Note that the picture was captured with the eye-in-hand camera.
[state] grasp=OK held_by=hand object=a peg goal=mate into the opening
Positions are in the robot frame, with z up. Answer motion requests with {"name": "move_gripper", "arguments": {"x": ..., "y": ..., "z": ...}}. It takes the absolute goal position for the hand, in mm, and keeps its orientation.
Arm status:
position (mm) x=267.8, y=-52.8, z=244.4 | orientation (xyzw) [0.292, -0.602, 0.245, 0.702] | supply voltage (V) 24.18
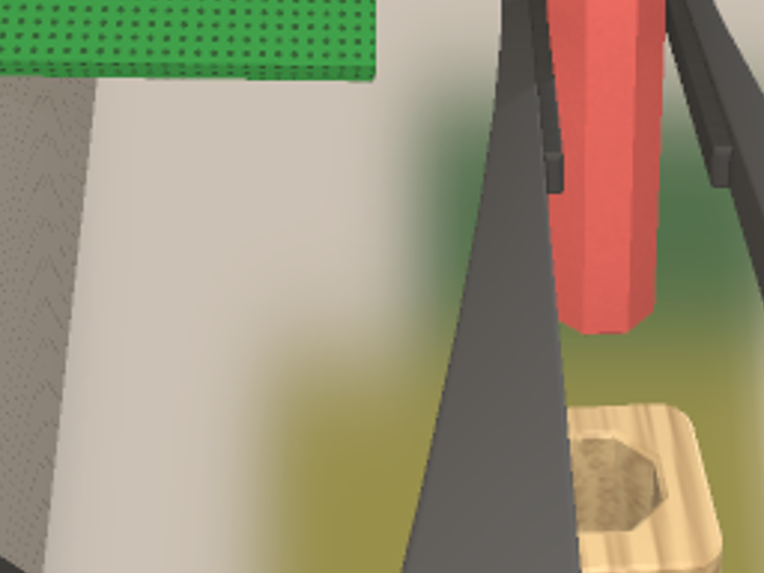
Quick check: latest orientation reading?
[0.292, -0.602, 0.245, 0.702]
